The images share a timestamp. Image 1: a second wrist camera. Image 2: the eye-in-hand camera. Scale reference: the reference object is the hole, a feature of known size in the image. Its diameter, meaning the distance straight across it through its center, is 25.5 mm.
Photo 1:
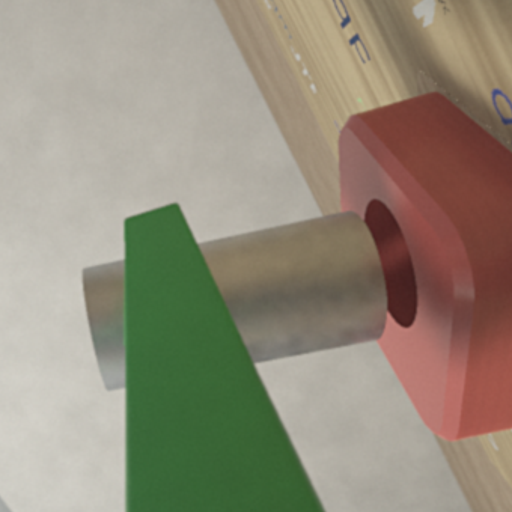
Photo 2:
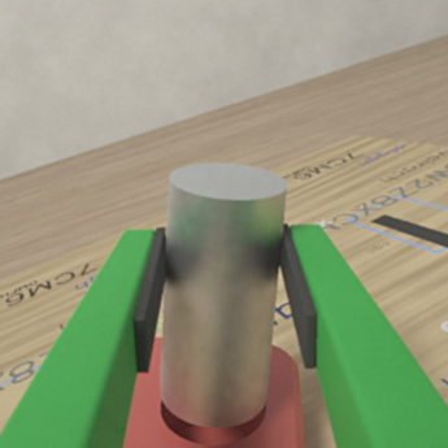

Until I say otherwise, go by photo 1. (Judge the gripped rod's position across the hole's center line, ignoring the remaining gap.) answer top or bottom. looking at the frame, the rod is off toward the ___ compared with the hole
bottom

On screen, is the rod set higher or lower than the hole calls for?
lower

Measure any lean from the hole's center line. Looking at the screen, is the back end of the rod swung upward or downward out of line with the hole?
upward

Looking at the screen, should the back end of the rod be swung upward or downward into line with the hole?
downward

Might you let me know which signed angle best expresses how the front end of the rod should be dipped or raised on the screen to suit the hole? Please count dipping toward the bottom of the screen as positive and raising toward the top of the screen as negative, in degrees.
-3°

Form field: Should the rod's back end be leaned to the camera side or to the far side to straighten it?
The back end should be leaned 2° to the far side.

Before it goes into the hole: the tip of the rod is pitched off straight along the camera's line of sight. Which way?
Away from the lens

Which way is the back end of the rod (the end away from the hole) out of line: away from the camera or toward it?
Toward it

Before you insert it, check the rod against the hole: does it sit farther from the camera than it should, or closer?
Closer
